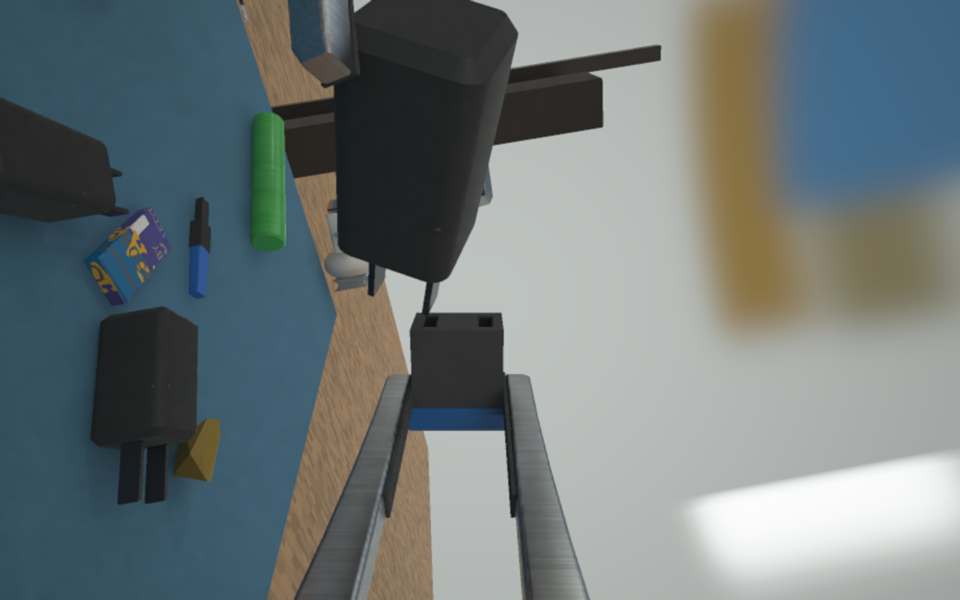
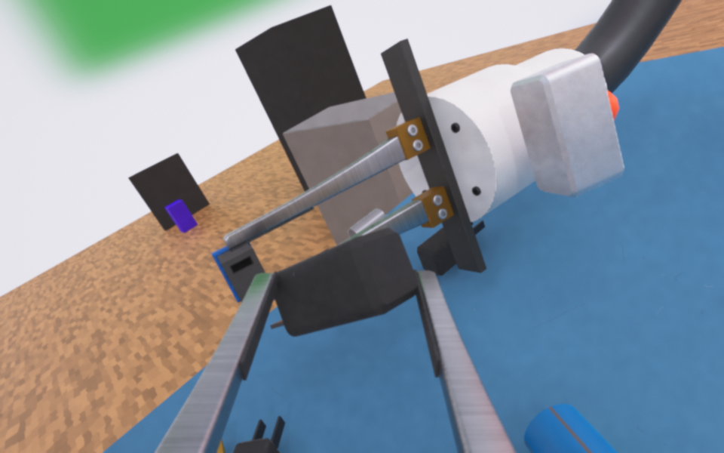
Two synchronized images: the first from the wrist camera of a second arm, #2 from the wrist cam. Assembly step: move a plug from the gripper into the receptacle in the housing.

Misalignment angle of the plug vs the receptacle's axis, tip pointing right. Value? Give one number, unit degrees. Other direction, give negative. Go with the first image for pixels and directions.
-7
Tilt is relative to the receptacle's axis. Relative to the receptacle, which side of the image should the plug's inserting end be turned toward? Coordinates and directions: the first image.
Right
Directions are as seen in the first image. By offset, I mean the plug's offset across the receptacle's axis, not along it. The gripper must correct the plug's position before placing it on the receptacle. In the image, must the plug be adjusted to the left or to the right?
To the right
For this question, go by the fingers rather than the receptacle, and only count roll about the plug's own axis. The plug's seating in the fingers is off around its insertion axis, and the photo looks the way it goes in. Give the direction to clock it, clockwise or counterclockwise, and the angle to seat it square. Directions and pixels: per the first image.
clockwise, 30°
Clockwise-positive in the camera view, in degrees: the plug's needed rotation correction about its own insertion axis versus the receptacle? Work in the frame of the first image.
-13°
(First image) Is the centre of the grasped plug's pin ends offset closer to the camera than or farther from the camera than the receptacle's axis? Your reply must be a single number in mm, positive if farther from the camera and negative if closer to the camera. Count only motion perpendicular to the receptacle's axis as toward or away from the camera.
-0.5
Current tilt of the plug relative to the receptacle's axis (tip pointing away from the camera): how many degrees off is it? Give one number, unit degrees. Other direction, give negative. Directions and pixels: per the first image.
+33
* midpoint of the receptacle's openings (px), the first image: (457, 321)
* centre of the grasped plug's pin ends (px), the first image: (402, 296)
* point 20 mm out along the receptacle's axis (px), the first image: (456, 234)
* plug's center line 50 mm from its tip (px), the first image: (426, 85)
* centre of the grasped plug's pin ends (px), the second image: (270, 308)
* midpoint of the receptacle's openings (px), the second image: (249, 279)
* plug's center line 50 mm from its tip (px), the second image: (365, 275)
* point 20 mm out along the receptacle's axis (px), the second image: (258, 291)
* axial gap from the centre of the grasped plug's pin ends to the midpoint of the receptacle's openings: 6.3 mm
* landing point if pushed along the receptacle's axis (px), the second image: (267, 304)
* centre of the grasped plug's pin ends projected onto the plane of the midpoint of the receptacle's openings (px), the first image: (403, 323)
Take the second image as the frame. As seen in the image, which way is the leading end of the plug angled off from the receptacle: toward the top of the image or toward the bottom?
bottom
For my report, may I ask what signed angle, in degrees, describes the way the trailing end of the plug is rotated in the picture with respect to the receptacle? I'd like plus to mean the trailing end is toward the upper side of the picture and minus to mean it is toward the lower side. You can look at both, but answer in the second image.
+23°
